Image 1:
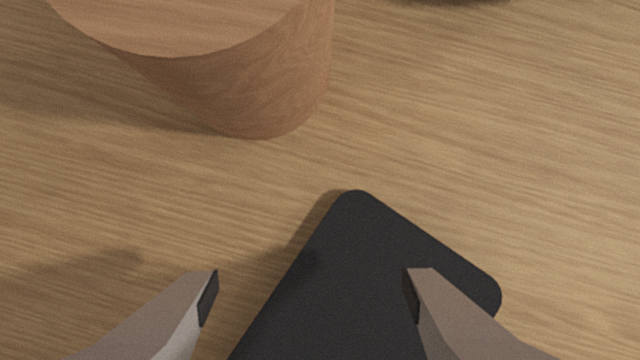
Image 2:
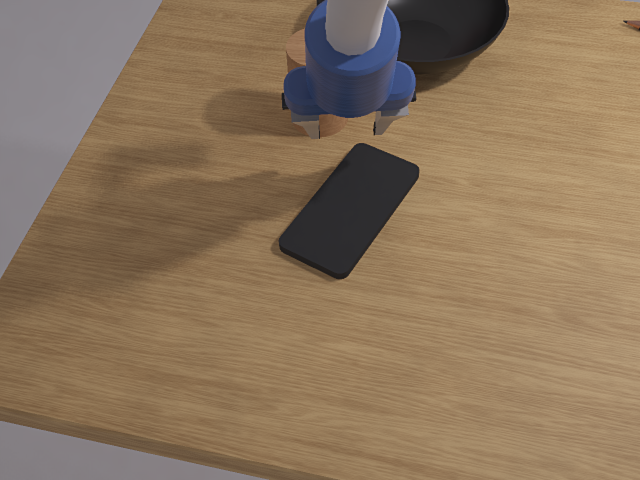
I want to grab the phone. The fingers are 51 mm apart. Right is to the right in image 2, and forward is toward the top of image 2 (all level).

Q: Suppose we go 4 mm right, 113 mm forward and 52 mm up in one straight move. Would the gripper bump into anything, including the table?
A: Yes
